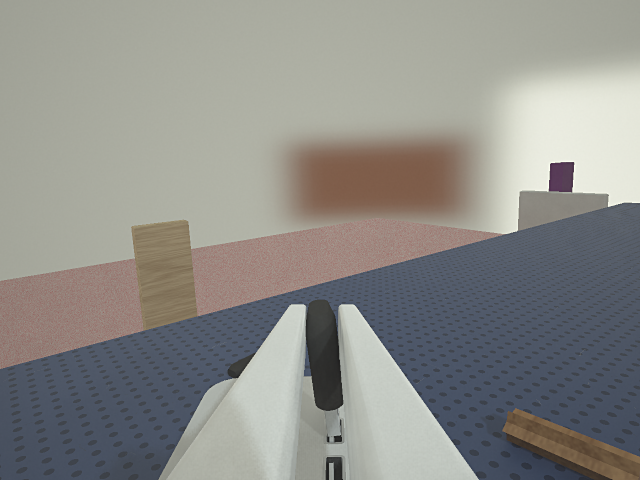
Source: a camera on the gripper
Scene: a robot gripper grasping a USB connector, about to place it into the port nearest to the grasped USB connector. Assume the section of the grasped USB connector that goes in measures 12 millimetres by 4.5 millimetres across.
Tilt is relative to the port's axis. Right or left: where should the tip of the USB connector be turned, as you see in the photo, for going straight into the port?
left

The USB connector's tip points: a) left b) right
b

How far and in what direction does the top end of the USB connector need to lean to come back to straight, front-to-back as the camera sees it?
4.5° away from the camera
